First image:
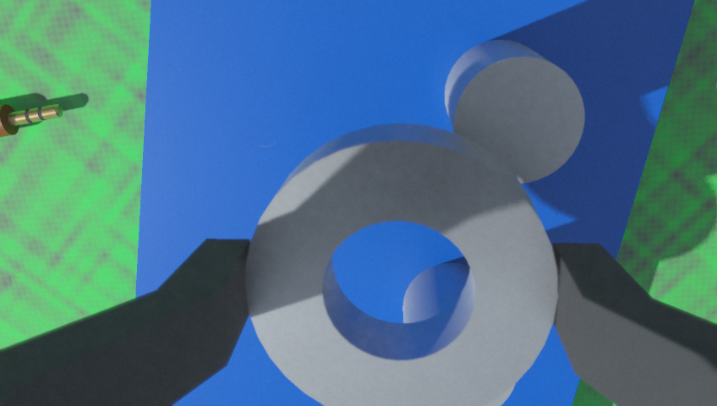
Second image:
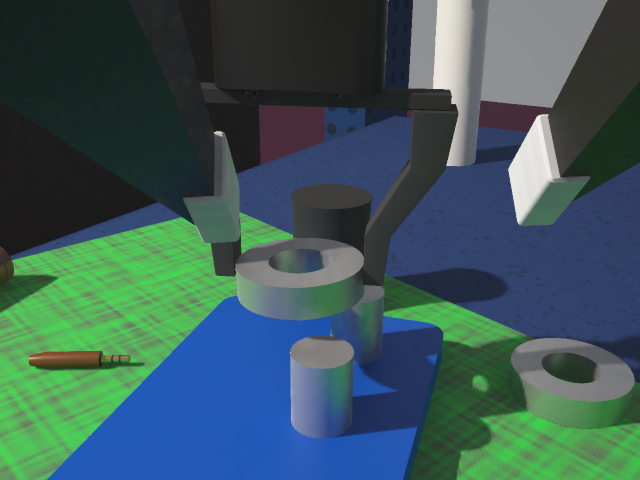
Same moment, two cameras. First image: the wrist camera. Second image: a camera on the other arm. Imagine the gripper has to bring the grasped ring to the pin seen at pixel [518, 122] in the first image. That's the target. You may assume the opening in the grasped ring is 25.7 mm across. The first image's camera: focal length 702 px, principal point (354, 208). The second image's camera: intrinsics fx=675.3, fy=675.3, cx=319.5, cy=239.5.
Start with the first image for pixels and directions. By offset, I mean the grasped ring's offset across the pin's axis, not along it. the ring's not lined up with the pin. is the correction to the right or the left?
to the right
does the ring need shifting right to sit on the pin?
yes
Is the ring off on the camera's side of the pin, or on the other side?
the other side
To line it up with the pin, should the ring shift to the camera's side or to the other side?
the camera's side
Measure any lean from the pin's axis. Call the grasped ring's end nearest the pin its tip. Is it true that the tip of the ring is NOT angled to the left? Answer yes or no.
yes
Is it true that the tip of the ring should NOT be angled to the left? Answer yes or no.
no
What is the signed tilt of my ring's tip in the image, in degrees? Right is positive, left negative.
1.8°
